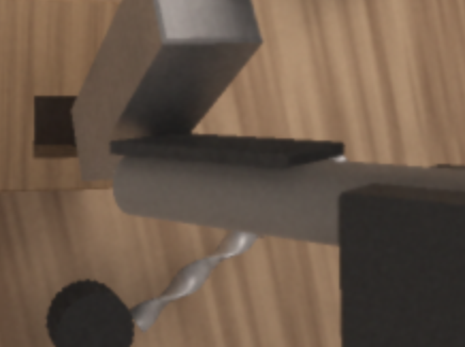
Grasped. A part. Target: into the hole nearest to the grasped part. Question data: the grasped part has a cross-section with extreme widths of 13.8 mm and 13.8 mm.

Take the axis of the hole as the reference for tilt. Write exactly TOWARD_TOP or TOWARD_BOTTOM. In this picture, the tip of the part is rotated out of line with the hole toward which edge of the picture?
TOWARD_BOTTOM
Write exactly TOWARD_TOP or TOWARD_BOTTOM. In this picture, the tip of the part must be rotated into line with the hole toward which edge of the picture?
TOWARD_TOP
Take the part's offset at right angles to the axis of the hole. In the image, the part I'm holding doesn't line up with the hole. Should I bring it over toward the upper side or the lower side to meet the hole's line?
lower
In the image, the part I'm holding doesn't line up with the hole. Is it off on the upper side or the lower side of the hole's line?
upper
